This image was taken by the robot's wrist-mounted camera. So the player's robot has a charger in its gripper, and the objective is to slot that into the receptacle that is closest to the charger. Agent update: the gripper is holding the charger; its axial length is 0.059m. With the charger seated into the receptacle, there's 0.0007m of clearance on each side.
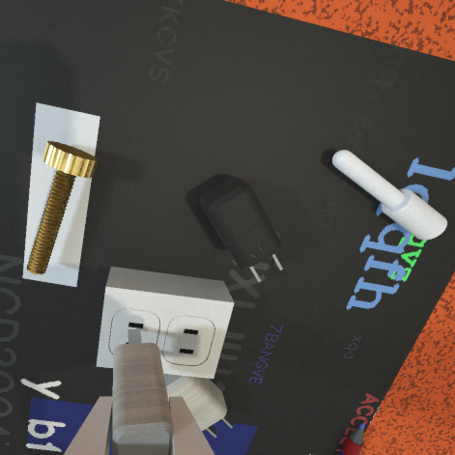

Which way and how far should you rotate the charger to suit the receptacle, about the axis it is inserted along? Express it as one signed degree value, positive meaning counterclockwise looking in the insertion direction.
-7°
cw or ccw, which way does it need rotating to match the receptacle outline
cw
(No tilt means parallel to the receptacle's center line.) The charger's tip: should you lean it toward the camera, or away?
away
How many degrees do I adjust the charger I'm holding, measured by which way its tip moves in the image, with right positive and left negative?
6°
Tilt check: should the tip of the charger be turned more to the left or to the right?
right
